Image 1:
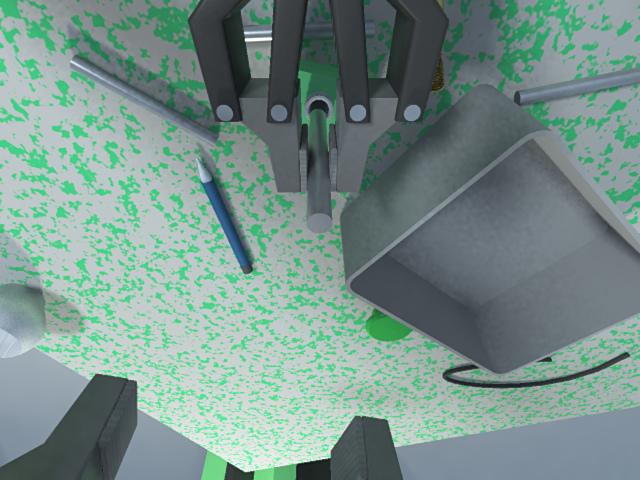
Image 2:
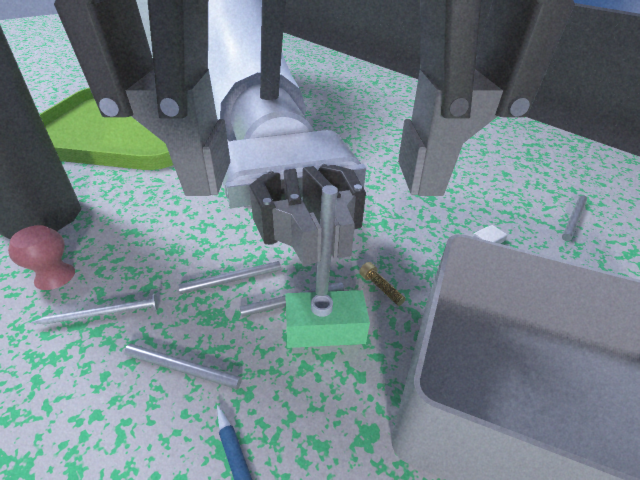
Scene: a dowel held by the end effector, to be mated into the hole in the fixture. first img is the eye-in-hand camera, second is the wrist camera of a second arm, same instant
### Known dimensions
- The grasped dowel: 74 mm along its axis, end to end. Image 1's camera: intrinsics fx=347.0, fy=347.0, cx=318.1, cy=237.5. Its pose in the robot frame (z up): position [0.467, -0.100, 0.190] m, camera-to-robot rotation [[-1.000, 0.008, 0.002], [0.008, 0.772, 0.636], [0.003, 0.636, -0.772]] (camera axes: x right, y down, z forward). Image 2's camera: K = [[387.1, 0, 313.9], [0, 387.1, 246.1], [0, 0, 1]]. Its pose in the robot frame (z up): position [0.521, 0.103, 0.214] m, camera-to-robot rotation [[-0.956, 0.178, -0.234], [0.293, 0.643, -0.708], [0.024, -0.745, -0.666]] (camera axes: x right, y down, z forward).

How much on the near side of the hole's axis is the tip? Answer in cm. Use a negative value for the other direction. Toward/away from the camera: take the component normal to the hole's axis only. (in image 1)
0.03
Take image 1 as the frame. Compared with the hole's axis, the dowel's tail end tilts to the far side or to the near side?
Far side
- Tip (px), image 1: (317, 117)
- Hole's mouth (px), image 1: (319, 109)
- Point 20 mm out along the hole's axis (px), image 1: (319, 126)
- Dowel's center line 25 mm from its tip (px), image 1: (318, 143)
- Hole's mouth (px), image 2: (322, 301)
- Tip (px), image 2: (321, 291)
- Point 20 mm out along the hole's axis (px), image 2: (323, 279)
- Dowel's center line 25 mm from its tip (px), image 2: (324, 262)
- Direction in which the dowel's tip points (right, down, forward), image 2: [-0.04, 0.72, 0.69]
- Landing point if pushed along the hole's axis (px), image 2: (321, 301)
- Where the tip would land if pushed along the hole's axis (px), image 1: (317, 109)
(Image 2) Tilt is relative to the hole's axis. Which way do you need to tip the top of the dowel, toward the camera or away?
away
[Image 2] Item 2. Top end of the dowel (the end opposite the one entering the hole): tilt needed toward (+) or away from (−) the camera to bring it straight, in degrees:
-2°
